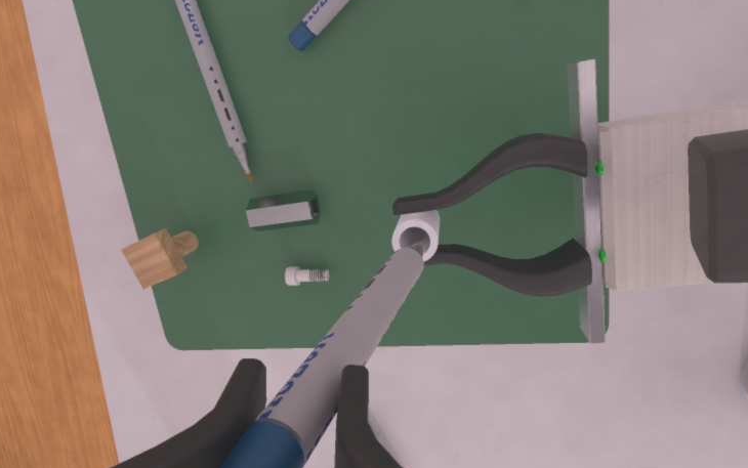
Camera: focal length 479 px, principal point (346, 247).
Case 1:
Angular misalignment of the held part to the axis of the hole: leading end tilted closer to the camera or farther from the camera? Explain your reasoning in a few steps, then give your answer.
Leading end at (423, 241)
50 mm back along its center line: (386, 292)
If it were straight, that would be at (413, 289)
The difference has a component of 10.0 px farther from the camera
At about 3.15 px/mm, that's 10.0 / 3.15 = 3.2 mm
Its back end leans asin(3.2 / 50) = 4° that way, so its leading end points closer to the camera
Answer: Closer
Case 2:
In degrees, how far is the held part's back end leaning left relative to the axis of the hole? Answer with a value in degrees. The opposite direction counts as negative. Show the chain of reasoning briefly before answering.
Leading end at (423, 241)
50 mm back along its center line: (386, 292)
If it were straight, that would be at (413, 289)
The difference has a component of 26.3 px left
At about 3.45 px/mm, that's 26.3 / 3.45 = 7.6 mm
Its back end leans asin(7.6 / 50) = 9° that way, so its leading end points right
Answer: +9
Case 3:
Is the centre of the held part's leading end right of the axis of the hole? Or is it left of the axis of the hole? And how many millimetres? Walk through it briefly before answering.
Leading end at (423, 241), hole at (414, 241)
Gap along the axis ≈ 1.6 mm
Pushed straight in, it lands at (423, 239)
Its miss has a component of 8.2 px right
Scale that way ≈ 2.58 px/mm
Offset = 8.2 / 2.58 = 3.2 mm
Answer: Right, 3.2 mm
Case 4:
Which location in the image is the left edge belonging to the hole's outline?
(399, 238)
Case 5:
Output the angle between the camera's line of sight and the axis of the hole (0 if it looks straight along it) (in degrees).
17°
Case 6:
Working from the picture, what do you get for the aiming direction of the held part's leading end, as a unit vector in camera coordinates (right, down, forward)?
[0.36, -0.32, 0.88]
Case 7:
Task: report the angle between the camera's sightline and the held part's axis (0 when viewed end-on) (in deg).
22°
